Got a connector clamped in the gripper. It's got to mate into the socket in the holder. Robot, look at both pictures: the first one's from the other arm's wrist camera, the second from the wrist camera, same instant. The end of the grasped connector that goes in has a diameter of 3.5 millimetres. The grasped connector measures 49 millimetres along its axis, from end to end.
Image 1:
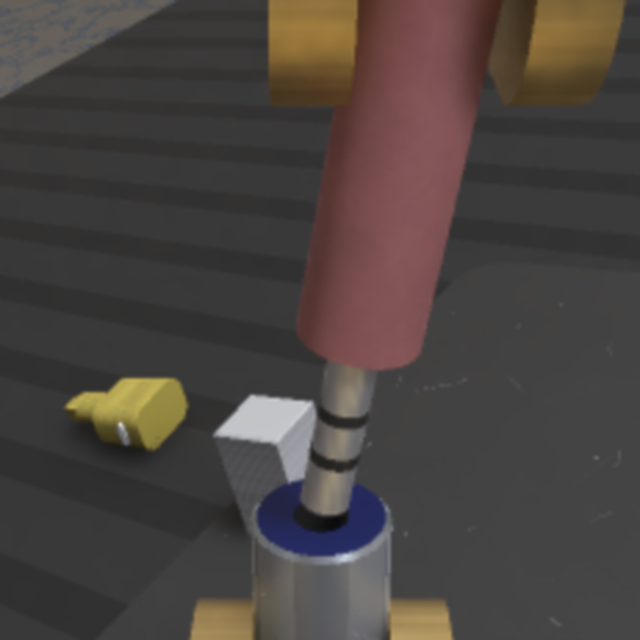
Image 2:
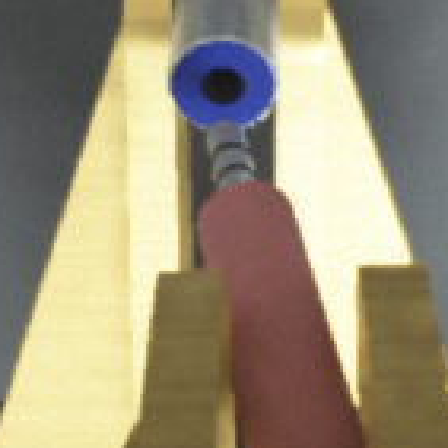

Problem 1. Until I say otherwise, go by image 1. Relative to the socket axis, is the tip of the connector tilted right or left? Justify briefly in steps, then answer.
Tip at [323, 506]
30 mm back along its center line: [406, 105]
If it were straight, that would be at [323, 100]
The difference has a component of 82.5 px right
At about 16.63 px/mm, that's 82.5 / 16.63 = 5.0 mm
Its tail end leans asin(5.0 / 30) = 10° that way, so its tip points left
=> left

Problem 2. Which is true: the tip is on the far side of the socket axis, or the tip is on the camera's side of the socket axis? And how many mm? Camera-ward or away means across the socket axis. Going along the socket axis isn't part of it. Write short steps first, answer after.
Image 1: tip at [323, 506], socket at [321, 515]
Image 2: tip at [223, 132], socket at [222, 86]
Let g be the gap along the axis, d the offset away from image 1's camera, and s the offset to the right in image 1
s ≈ 0.1 mm
In image 1 it looks 0.7 mm out along the axis: 0.8 g + 0.6 d = 0.7
In image 2 it looks 4.3 mm out along the axis: 0.53 g - 0.85 d - 0.05 s = 4.3
Solving: g = 3.2 mm, d = -3.1 mm
=> camera's side, 3.1 mm
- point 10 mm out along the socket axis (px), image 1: [321, 401]
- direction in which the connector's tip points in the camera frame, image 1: [-0.17, 0.84, 0.51]
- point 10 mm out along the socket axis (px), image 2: [219, 146]
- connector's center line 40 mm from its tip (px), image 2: [302, 435]
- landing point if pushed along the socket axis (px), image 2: [224, 114]
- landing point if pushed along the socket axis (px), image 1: [323, 541]

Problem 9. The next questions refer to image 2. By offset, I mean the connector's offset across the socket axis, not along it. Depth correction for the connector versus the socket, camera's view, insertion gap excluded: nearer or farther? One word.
nearer

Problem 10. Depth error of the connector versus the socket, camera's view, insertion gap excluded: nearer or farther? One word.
farther
